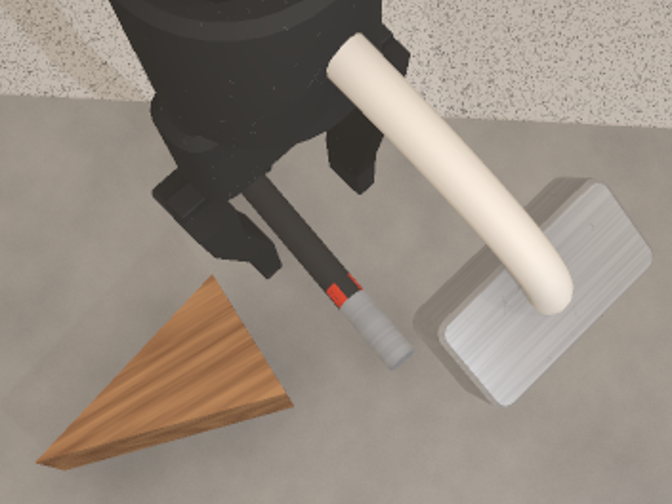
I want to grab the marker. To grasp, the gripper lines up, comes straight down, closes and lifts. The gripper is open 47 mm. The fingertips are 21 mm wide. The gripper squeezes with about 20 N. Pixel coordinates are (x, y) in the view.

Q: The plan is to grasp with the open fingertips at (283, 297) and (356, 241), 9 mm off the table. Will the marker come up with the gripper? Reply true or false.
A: true
